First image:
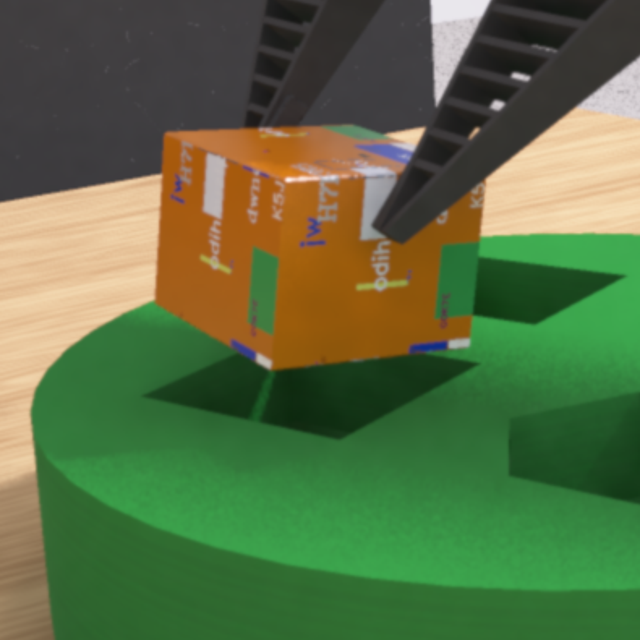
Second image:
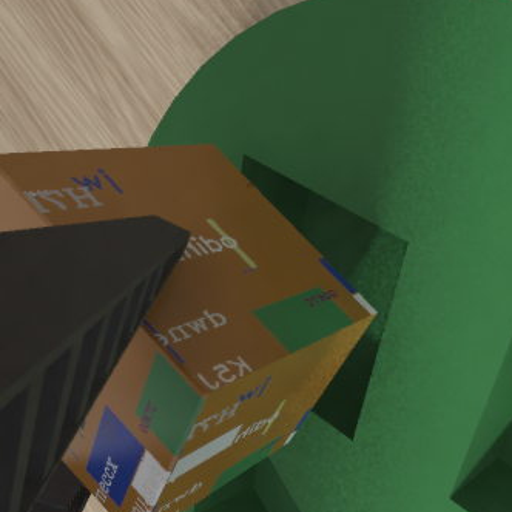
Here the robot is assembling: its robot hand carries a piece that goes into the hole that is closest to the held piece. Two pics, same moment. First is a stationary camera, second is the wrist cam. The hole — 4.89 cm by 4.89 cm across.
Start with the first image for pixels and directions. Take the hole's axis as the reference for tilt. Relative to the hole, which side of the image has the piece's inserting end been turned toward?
Left
